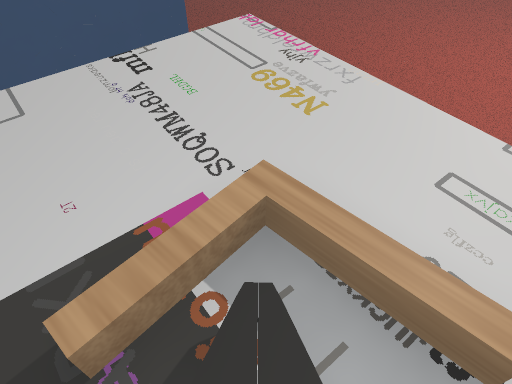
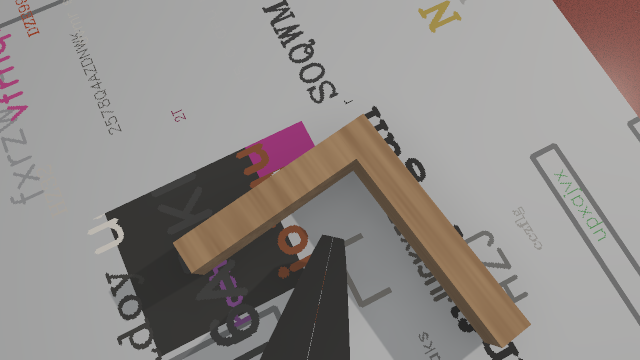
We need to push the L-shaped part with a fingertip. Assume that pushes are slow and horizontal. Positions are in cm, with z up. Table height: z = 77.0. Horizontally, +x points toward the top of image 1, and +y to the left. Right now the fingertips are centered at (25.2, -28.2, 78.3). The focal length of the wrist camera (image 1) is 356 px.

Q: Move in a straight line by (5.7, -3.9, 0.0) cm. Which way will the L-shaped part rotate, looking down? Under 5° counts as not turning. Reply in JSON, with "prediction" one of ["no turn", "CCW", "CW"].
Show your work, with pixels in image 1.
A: The push goes from (258, 292) to (323, 202).
In image 1, it goes mostly up.
The center of mass is at (280, 259).
The push's line passes through the center of mass.
Pushing up, through the center of mass, slides it with almost no turn.
Answer: {"prediction": "no turn"}
